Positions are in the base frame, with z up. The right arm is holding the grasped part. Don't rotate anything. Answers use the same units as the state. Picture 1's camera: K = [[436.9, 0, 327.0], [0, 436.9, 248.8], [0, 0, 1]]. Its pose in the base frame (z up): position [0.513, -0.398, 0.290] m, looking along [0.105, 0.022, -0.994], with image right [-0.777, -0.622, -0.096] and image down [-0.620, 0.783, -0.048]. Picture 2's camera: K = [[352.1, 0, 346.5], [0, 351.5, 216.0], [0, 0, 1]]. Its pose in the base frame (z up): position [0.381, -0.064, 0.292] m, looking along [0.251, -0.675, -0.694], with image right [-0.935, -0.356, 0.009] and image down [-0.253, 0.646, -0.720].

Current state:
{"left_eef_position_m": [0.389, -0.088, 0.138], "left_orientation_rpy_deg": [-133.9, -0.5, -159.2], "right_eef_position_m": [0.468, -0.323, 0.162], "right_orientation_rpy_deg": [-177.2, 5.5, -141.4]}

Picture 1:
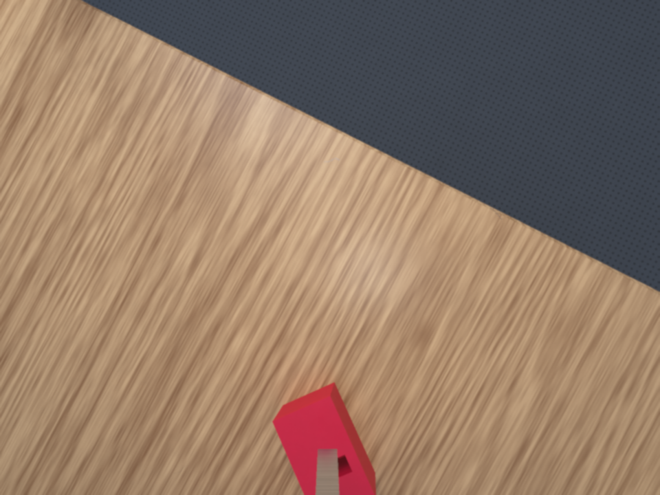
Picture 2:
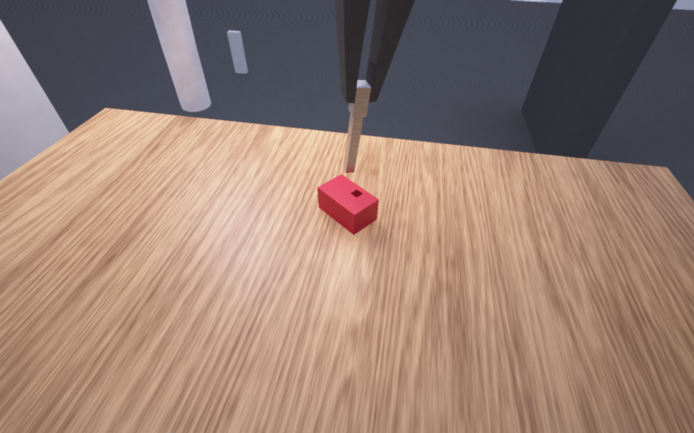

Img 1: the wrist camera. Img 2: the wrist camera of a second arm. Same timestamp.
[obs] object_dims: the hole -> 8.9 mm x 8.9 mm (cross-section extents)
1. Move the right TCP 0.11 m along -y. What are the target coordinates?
[0.468, -0.433, 0.162]
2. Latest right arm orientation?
[-177.2, 5.5, -141.4]
